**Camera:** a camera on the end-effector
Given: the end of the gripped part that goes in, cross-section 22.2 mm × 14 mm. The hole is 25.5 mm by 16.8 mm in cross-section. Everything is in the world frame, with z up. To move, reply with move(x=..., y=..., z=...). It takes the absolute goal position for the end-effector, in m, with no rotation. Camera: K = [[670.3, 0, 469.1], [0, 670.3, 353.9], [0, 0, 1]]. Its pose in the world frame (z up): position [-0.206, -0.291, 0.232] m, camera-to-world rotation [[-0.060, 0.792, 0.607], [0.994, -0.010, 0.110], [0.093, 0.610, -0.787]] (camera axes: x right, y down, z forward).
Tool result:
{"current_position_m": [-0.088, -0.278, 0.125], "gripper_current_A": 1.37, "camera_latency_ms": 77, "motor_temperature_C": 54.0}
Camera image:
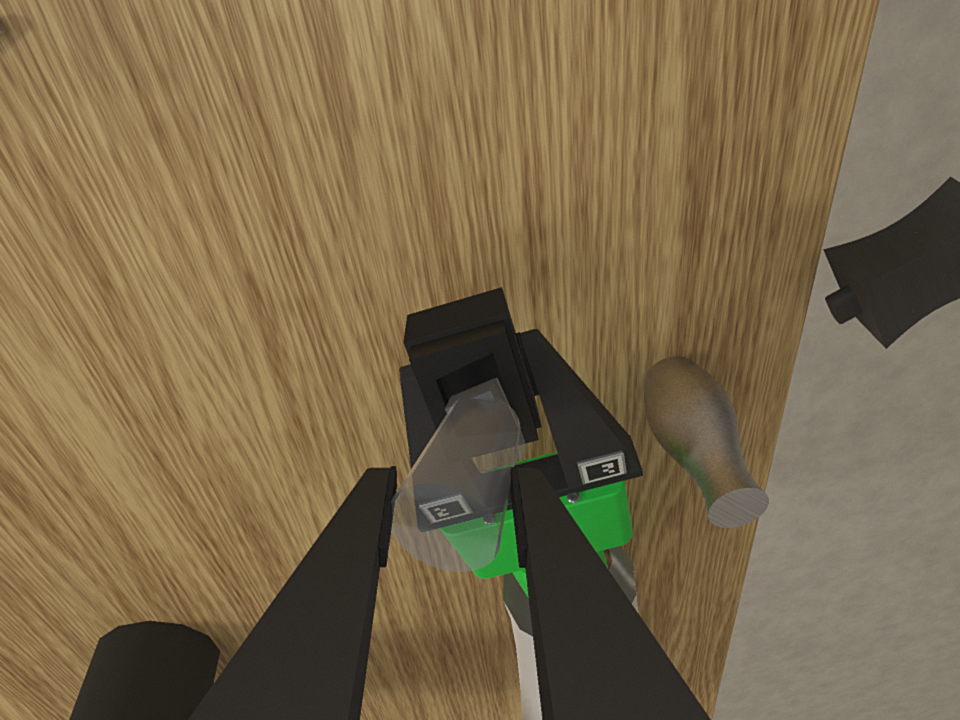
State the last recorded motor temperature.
54.0 C
